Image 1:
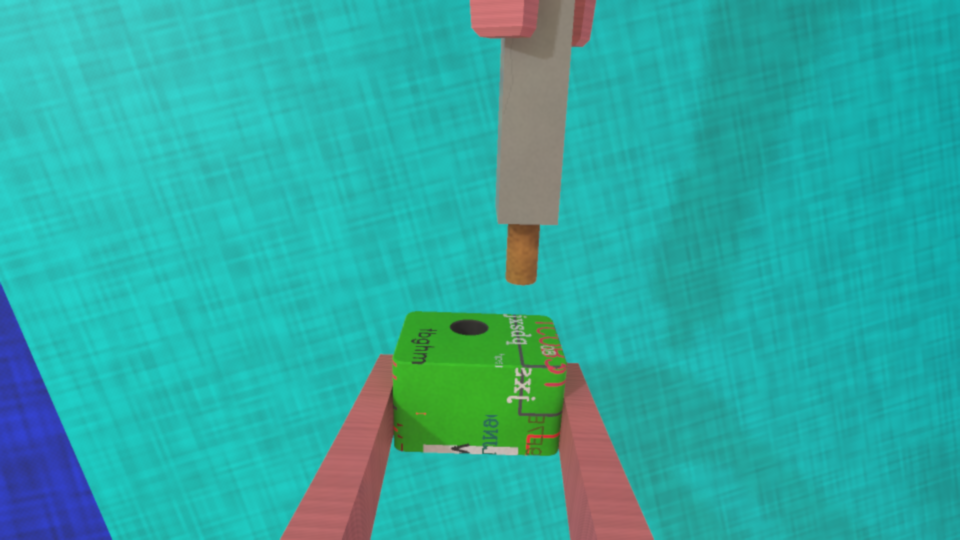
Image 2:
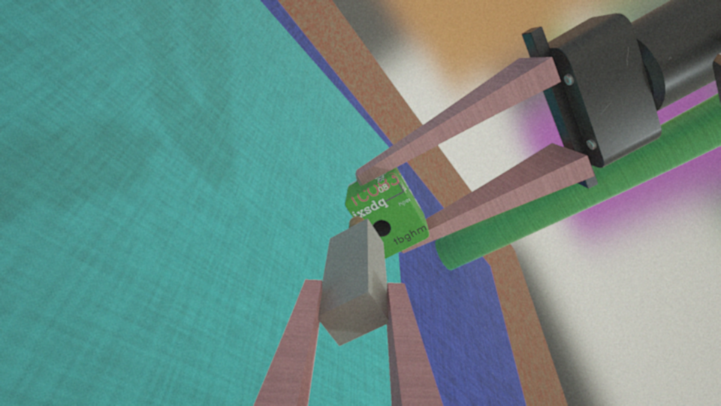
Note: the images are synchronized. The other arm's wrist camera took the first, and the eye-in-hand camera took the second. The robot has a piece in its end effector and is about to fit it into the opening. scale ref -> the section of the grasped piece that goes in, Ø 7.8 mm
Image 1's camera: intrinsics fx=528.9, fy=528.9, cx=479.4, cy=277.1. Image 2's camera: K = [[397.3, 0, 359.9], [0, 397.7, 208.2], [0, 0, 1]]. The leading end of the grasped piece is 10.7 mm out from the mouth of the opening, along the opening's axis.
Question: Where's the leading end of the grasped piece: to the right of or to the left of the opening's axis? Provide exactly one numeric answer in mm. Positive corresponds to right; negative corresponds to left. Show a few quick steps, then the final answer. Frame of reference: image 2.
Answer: Leading end at [357, 223], opening at [381, 228]
Gap along the axis ≈ 10.7 mm
Pushed straight in, it lands at [358, 213]
Its miss has a component of 23.8 px left
Scale that way ≈ 2.02 px/mm
Offset = 23.8 / 2.02 = 11.8 mm
So: -11.8

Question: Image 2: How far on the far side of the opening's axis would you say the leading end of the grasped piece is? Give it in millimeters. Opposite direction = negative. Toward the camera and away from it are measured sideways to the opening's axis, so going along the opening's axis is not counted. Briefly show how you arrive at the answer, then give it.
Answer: Image 2: leading end at [357, 223], opening at [381, 228]
Image 1: leading end at [520, 280], opening at [469, 327]
Let g be the gap along the axis, d the offset away from image 2's camera, and s the offset to the right in image 2
s ≈ -11.8 mm
In image 2 it looks -2.6 mm out along the axis: 0.45 g + 0.89 d + 0.06 s = -2.6
In image 1 it looks 12.2 mm out along the axis: 0.91 g + 0.22 d - 0.35 s = 12.2
Solving: g = 10.7 mm, d = -7.5 mm
So: -7.5

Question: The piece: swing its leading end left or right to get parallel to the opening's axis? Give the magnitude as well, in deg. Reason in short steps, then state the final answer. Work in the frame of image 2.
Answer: Leading end at [357, 223]
50 mm back along its center line: [354, 285]
If it were straight, that would be at [351, 285]
The difference has a component of 3.5 px right
At about 2.85 px/mm, that's 3.5 / 2.85 = 1.2 mm
Its tail end leans asin(1.2 / 50) = 1° that way, so its leading end points left
So: Right, 1°
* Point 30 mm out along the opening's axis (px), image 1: [473, 207]
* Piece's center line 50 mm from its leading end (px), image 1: [532, 66]
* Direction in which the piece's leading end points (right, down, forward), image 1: [-0.02, 0.94, 0.34]
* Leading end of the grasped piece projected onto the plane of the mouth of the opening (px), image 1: [518, 319]
